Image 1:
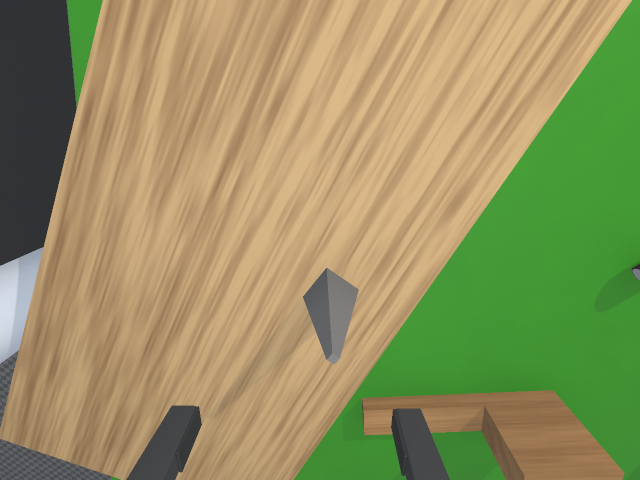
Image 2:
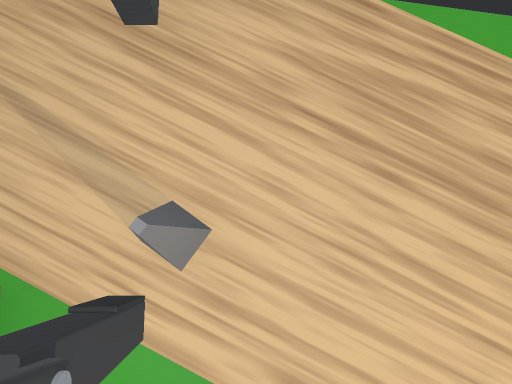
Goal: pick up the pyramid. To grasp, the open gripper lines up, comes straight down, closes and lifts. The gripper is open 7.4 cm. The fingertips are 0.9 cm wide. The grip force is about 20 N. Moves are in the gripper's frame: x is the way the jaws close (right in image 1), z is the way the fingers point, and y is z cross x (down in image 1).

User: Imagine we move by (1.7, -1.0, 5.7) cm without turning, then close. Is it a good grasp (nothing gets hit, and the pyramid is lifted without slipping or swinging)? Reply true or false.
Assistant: false
